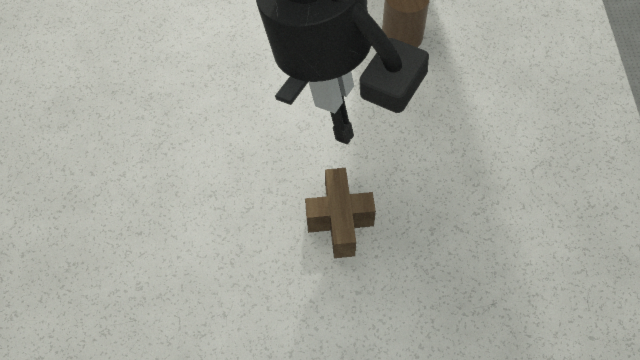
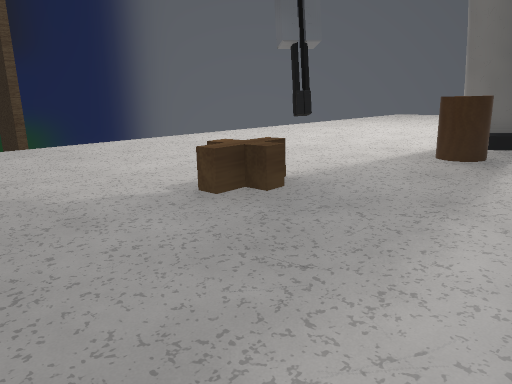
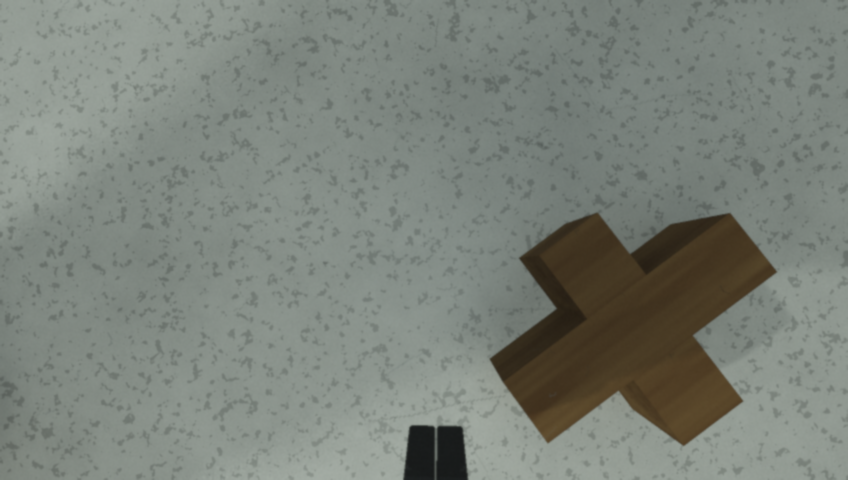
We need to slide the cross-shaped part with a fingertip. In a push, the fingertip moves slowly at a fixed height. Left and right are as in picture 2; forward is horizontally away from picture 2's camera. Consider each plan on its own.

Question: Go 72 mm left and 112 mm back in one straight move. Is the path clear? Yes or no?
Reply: Yes

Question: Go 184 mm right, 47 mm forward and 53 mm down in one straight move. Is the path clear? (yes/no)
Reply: no

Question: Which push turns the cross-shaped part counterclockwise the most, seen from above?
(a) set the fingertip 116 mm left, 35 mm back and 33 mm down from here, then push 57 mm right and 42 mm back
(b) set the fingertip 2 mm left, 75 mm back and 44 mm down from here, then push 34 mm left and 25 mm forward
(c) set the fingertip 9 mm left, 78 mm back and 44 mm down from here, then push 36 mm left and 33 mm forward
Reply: (a)
